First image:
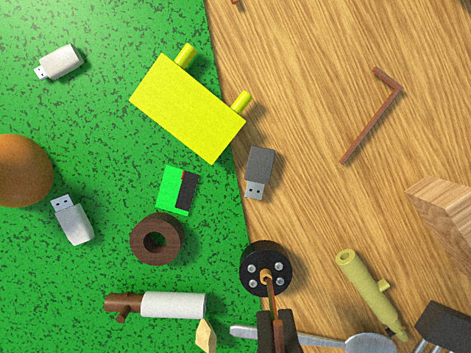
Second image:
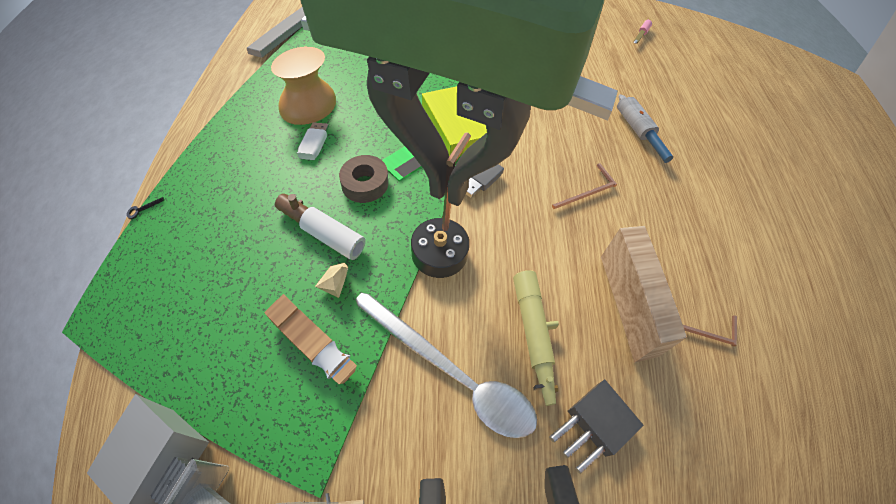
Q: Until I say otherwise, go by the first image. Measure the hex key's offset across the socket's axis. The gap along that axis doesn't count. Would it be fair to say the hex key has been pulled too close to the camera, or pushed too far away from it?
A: pulled
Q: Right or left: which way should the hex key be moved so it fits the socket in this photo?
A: left
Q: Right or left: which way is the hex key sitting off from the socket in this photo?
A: right
